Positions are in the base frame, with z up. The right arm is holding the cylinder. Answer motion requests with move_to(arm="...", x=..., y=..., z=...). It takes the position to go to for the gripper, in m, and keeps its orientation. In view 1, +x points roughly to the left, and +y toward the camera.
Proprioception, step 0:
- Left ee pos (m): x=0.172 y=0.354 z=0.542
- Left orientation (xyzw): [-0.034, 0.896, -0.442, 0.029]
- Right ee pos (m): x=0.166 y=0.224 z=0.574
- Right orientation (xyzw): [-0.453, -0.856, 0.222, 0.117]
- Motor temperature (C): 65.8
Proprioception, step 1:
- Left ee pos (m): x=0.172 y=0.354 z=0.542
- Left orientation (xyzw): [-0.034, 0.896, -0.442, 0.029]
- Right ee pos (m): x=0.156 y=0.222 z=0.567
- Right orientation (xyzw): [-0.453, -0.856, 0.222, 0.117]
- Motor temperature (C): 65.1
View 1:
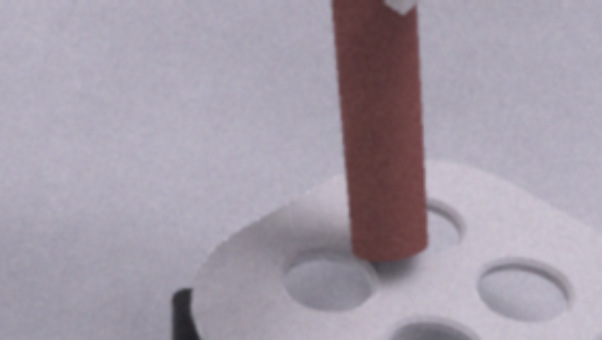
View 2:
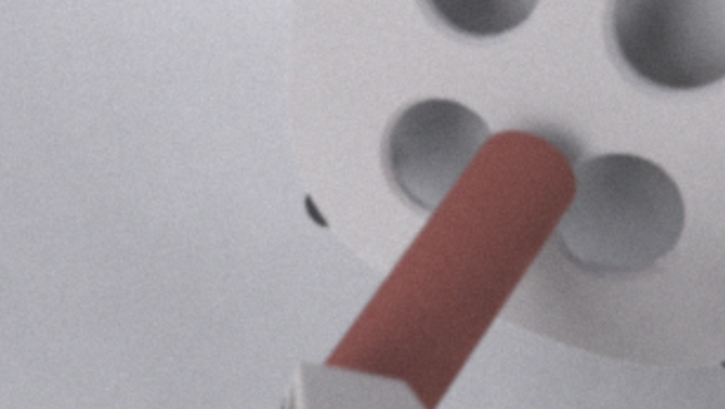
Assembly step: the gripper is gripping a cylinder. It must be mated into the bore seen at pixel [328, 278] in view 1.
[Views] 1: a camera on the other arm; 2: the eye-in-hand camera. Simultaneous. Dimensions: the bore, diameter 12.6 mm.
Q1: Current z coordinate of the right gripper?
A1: 0.567

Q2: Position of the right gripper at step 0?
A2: x=0.166 y=0.224 z=0.574

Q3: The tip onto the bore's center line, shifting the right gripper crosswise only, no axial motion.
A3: move_to(arm="right", x=0.164, y=0.227, z=0.567)

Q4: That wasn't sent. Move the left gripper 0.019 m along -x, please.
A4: move_to(arm="left", x=0.153, y=0.354, z=0.542)
